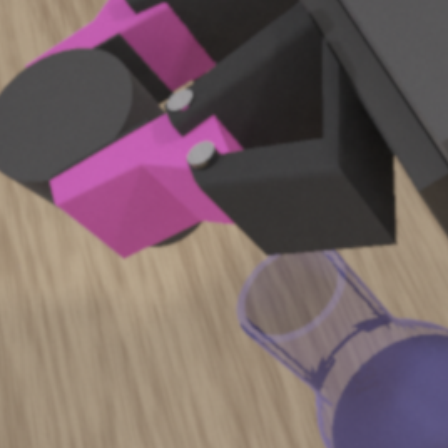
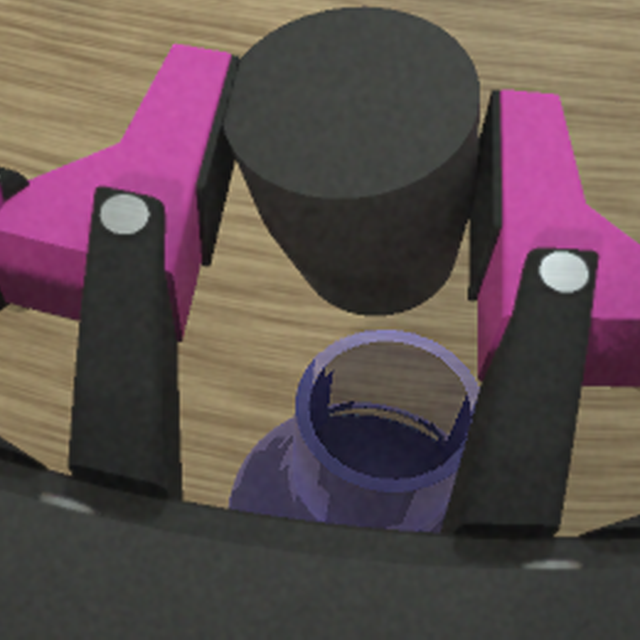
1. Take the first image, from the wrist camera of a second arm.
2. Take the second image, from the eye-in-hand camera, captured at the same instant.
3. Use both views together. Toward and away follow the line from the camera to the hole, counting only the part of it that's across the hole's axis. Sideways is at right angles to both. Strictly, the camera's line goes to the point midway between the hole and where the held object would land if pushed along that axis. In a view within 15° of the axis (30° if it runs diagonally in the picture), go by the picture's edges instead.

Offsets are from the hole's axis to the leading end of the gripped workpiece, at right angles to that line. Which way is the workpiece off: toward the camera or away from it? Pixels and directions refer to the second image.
Away from the camera, 2.9 mm.

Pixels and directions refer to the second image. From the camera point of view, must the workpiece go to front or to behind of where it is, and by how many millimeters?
To front, 2.9 mm

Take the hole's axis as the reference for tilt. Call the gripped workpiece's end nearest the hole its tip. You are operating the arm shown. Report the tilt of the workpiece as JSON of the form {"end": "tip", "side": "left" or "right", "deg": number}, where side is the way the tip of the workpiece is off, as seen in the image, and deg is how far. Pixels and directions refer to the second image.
{"end": "tip", "side": "right", "deg": 10.6}

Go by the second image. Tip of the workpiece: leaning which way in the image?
Right

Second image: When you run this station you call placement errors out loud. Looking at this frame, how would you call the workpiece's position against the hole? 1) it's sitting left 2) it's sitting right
1

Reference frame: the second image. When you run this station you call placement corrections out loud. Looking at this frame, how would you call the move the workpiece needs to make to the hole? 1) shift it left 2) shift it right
2

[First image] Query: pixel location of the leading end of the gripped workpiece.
(167, 204)

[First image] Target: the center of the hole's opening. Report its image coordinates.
(290, 290)

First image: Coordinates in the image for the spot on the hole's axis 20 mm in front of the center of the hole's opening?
(245, 246)

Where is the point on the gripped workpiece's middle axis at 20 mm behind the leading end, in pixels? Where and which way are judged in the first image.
(102, 150)

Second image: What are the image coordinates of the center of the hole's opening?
(390, 408)

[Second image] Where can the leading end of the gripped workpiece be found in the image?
(378, 250)

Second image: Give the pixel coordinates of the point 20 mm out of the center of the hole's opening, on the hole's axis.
(403, 359)

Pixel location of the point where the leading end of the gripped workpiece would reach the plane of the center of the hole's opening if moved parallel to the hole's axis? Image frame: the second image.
(354, 385)

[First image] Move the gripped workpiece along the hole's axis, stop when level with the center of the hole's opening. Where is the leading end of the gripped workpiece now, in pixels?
(285, 314)

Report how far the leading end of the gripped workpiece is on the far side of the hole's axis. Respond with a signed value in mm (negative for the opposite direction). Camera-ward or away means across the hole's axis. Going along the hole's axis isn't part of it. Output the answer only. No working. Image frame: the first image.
-5.0

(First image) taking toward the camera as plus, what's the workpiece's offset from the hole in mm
+5.0 mm
